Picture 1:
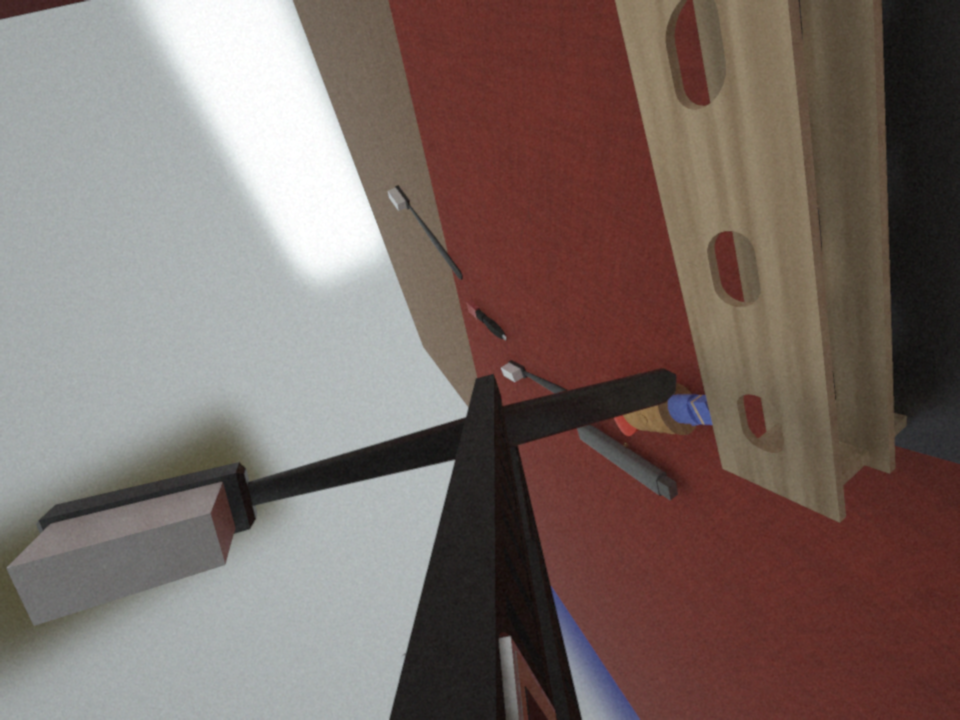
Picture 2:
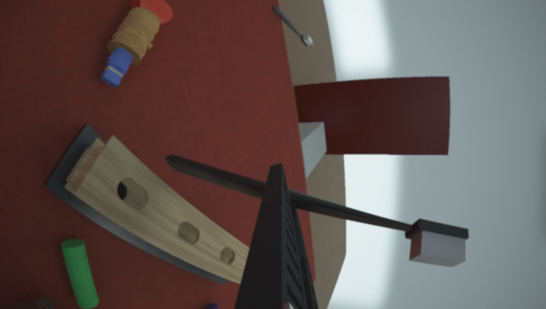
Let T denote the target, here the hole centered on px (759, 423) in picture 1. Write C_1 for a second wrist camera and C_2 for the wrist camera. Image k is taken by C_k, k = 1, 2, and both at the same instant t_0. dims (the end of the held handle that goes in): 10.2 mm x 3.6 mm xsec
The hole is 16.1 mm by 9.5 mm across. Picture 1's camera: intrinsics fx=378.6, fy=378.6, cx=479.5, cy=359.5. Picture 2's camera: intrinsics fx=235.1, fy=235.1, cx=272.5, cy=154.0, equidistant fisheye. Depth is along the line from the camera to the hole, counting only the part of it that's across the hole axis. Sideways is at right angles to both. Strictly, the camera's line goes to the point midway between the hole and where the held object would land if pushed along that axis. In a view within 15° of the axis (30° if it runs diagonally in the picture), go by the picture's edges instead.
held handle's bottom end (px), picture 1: [672, 383]
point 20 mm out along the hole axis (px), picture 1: [700, 471]
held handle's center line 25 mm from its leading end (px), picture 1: [601, 401]
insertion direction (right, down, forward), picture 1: [0.84, -0.48, 0.25]
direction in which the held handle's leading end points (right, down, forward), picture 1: [0.91, -0.16, 0.38]
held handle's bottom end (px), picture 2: [168, 160]
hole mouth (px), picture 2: [133, 194]
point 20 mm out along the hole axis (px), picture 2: [159, 201]
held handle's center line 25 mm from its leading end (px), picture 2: [215, 176]
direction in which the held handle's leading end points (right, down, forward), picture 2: [-0.94, -0.24, 0.23]
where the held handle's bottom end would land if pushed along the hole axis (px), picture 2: [166, 160]
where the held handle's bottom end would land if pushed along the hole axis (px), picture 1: [676, 381]
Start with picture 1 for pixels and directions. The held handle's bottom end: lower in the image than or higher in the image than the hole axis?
higher
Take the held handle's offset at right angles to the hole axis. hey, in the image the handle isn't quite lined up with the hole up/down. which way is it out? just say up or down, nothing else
up
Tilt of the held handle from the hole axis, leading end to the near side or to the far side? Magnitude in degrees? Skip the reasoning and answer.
16° to the far side
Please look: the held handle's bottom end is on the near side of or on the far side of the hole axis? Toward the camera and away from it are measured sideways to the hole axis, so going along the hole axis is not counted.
far side
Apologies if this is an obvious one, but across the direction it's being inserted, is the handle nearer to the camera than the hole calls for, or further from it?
further
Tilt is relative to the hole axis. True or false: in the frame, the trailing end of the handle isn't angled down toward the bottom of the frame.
True
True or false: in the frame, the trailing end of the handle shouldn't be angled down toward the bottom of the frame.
False
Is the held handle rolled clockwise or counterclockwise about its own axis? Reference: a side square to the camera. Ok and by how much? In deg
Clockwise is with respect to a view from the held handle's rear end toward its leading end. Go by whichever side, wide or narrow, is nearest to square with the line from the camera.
28° clockwise
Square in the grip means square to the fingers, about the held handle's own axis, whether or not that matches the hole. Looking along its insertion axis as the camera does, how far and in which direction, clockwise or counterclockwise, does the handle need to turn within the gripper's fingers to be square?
It needs to turn 12° clockwise in the fingers.
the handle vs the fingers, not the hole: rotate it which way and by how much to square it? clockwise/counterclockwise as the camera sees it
clockwise, 12°
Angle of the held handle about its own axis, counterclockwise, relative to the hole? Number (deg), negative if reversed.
-2
